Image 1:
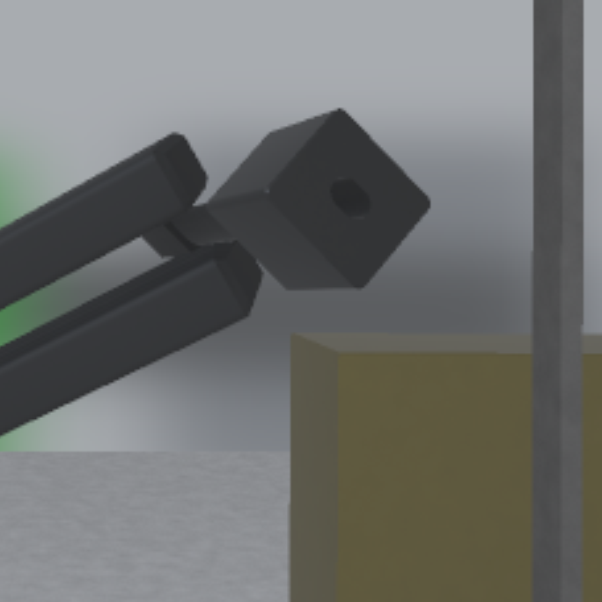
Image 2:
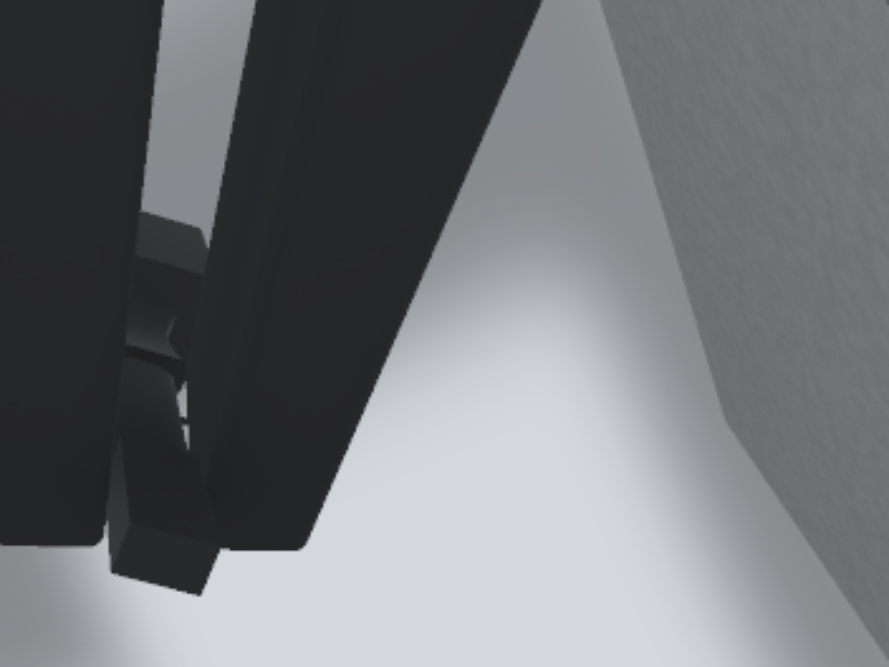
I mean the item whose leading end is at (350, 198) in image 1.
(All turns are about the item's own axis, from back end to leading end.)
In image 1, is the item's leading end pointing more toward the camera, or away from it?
Toward
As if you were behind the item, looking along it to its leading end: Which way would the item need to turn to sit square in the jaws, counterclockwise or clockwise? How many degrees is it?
15.5 degrees counterclockwise
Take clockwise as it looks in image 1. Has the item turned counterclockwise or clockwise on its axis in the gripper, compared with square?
Counterclockwise
